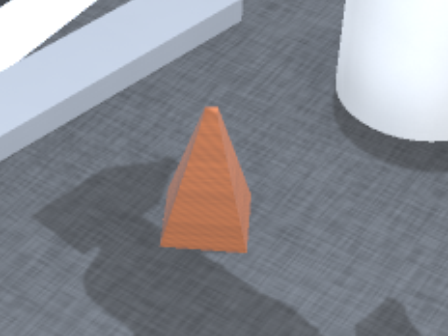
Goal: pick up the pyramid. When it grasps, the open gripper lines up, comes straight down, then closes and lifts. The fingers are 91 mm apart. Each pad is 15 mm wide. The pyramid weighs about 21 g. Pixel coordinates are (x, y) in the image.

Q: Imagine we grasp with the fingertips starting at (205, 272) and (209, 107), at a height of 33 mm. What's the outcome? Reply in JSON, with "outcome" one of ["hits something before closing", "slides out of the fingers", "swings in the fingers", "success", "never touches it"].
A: {"outcome": "success"}
